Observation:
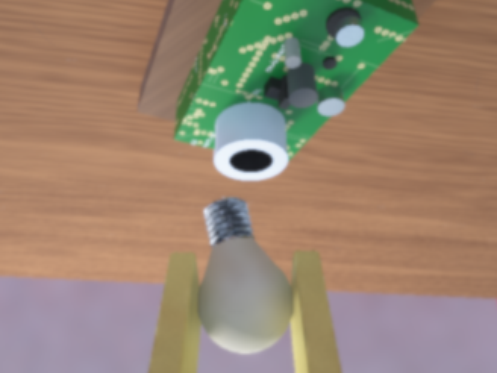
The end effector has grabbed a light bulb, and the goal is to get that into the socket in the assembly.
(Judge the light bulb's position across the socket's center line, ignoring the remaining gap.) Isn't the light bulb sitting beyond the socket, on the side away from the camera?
No

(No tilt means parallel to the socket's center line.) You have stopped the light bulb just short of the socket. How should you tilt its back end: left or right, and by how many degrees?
Left, 11°

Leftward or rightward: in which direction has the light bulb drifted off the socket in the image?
Leftward

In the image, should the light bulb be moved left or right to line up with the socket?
Right

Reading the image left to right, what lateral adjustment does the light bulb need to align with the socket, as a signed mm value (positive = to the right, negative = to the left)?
+7 mm
